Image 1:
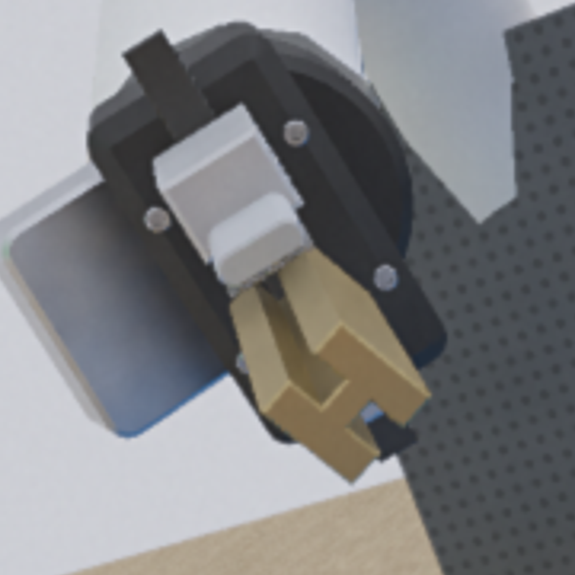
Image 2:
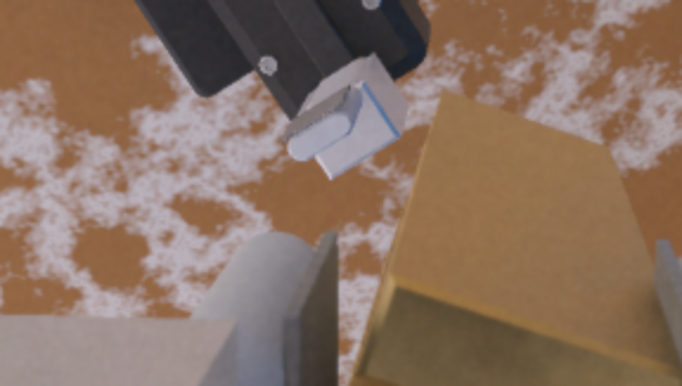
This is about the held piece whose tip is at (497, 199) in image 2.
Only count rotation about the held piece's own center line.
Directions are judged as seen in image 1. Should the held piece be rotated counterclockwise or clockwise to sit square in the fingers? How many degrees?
clockwise, 18°
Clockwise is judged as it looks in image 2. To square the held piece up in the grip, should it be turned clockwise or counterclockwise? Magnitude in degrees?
counterclockwise, 18°
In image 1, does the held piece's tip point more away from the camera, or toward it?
toward
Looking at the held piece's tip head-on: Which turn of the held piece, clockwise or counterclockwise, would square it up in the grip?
clockwise
